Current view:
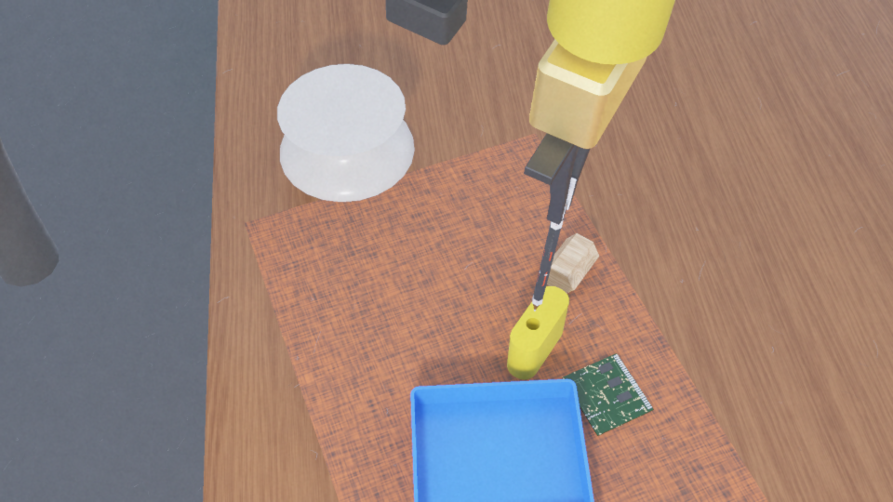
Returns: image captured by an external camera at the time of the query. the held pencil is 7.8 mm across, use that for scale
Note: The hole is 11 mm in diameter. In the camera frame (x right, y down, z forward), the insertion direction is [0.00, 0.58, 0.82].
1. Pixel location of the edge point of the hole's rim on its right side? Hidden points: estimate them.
(540, 325)
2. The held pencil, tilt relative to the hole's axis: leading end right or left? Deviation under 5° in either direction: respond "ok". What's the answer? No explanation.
ok
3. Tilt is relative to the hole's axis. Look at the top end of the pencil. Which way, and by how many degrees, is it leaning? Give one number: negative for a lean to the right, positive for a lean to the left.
-2.6°
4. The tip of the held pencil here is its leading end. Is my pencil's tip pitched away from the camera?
Yes.
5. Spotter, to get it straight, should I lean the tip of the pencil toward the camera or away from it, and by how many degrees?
Toward the camera, 1.7°
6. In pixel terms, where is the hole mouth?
(533, 324)
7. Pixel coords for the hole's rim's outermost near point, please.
(532, 330)
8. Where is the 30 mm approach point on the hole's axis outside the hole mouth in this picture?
(536, 303)
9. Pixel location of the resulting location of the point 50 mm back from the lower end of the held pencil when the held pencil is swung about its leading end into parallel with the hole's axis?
(540, 272)
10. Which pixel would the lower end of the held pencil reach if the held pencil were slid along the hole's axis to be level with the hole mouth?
(531, 331)
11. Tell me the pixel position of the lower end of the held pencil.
(534, 310)
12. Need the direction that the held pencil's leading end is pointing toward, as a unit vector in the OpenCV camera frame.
[-0.04, 0.55, 0.84]
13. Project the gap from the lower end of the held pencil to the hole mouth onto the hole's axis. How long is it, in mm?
30.8 mm
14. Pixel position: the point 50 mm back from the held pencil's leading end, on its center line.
(543, 275)
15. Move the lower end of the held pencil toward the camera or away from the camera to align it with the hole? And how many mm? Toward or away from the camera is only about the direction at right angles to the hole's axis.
away, 7.1 mm
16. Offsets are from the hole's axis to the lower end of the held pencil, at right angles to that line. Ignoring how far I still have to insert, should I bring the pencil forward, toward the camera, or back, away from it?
I should bring it back.
